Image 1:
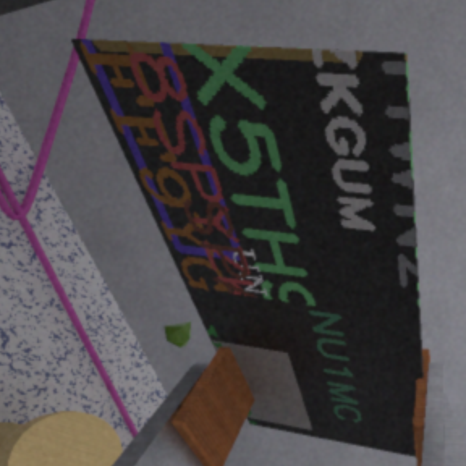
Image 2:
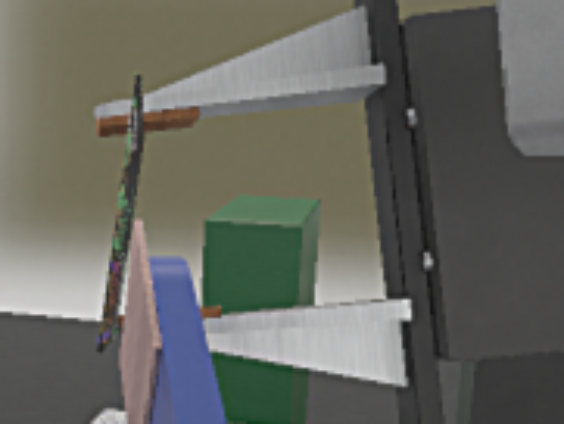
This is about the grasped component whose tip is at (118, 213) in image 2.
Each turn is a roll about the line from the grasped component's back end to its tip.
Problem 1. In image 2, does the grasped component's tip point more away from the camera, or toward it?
toward
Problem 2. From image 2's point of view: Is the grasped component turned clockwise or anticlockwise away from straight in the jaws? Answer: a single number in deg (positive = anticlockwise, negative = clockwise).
-14
